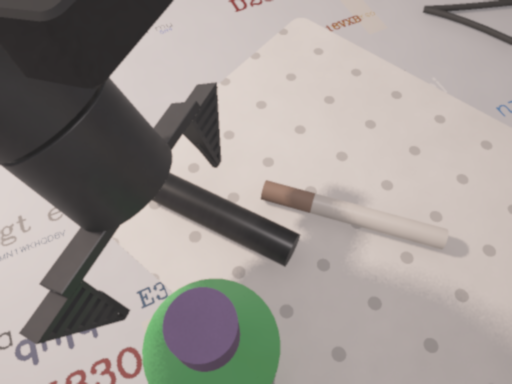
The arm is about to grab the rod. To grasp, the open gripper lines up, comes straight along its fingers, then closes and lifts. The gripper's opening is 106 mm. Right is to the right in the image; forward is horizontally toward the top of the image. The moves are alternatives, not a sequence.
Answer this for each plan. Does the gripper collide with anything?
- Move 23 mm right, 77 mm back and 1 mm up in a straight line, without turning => Yes.
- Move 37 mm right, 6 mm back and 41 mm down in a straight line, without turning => Yes.
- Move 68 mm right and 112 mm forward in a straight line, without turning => No.
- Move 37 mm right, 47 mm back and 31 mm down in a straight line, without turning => Yes.
